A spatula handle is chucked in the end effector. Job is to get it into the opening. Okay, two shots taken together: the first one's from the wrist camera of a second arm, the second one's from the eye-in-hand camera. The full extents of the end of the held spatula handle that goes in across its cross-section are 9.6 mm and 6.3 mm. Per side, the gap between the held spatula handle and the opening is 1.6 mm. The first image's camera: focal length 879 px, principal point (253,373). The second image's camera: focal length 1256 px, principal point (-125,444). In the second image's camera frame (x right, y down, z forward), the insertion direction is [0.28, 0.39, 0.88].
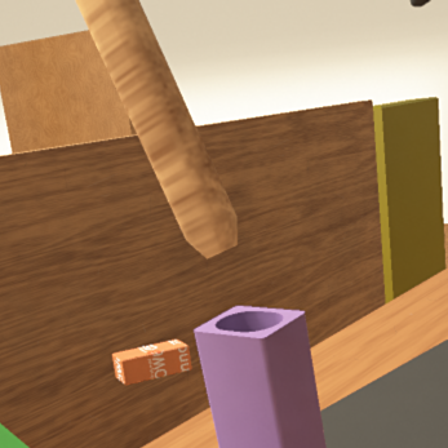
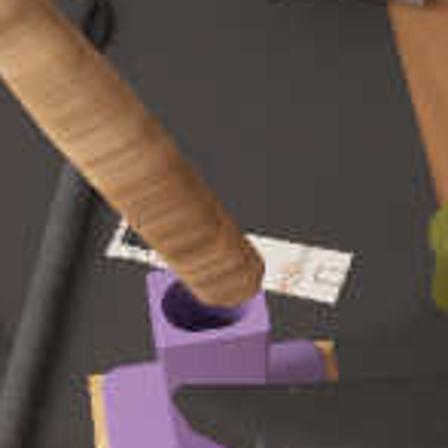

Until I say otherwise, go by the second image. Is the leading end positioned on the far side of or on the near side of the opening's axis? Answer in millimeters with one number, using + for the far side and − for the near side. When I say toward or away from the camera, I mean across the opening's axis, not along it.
-7.3

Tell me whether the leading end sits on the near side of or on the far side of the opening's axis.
near side

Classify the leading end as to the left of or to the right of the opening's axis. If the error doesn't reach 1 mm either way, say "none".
right

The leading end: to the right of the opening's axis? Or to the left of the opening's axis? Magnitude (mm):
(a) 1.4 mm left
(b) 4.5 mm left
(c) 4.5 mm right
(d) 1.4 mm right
c

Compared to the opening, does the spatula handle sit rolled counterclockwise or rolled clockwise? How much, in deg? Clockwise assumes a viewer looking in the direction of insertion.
4° counterclockwise

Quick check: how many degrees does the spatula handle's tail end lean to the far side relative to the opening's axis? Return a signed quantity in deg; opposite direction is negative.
-1
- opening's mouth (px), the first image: (249,321)
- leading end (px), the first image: (222,251)
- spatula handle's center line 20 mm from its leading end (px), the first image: (168,134)
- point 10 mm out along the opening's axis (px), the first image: (238,266)
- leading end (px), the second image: (240,290)
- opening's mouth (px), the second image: (206,301)
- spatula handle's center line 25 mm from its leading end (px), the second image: (162,198)
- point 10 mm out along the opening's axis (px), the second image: (203,265)
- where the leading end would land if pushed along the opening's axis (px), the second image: (242,343)
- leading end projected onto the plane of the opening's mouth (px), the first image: (239,339)

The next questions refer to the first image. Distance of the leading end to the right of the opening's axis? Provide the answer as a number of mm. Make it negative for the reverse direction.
-2.2

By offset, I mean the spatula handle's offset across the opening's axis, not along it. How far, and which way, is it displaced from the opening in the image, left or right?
2.2 mm left
